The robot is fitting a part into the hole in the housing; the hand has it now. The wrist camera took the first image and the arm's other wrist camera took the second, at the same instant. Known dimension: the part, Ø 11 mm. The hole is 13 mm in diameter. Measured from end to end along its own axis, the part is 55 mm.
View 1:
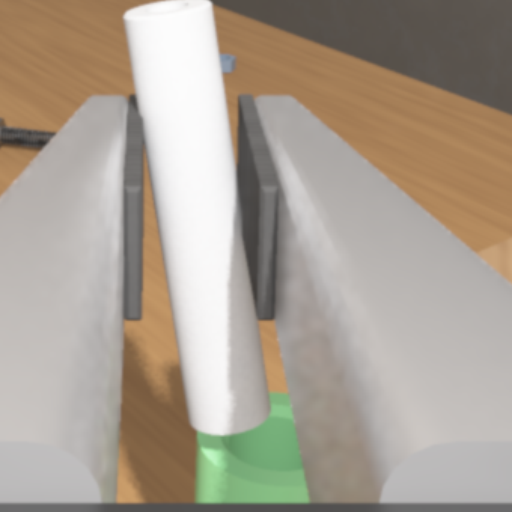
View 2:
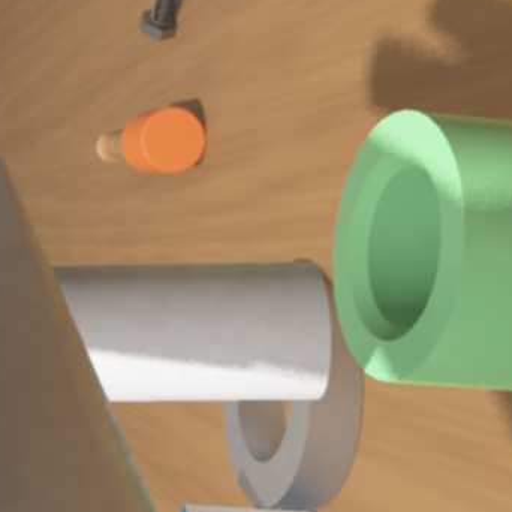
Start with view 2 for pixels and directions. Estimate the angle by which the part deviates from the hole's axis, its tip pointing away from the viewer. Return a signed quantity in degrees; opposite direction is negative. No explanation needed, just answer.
-10

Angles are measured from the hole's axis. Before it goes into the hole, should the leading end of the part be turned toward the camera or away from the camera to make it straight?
away

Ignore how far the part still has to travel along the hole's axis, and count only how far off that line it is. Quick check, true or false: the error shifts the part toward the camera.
False

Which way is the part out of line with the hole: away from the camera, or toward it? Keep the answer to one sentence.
It is out of line away from the camera.

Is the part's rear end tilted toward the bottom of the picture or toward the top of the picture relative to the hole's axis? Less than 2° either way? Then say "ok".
Down

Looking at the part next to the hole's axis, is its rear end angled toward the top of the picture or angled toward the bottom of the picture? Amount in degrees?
5° down

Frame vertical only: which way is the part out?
Toward the bottom

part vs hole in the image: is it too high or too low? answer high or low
low

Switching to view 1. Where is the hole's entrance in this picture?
(276, 436)

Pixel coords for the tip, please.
(229, 412)

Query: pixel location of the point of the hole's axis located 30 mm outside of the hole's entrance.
(287, 235)

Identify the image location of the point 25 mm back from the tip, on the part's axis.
(202, 236)

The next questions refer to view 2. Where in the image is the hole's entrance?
(391, 245)

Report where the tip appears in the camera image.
(313, 330)

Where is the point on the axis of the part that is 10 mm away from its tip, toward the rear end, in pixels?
(187, 331)

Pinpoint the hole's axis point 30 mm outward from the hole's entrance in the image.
(22, 214)

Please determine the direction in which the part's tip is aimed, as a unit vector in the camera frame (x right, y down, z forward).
[1.00, -0.02, -0.06]

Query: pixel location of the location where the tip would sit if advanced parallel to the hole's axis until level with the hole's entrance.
(378, 335)

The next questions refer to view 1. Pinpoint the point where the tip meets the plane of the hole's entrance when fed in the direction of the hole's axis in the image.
(228, 448)

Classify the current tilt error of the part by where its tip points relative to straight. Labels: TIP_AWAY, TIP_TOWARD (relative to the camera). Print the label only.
TIP_TOWARD

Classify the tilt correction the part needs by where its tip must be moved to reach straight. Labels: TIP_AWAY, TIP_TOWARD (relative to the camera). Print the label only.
TIP_AWAY

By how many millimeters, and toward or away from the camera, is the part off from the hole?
3.7 mm toward the camera.

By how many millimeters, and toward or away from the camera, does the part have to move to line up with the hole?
3.7 mm away from the camera.
